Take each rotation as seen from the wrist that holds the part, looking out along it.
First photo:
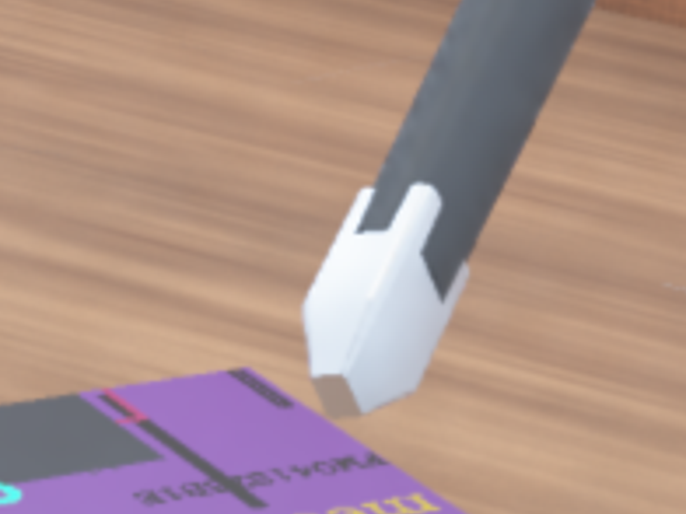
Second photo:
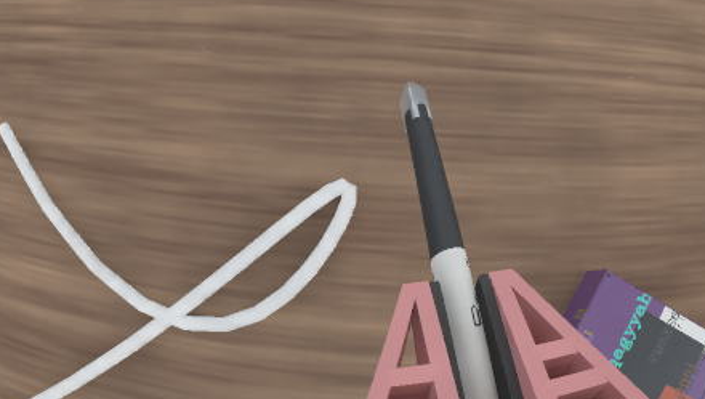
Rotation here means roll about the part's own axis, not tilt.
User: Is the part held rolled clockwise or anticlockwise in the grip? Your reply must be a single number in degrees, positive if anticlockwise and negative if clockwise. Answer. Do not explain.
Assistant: -17
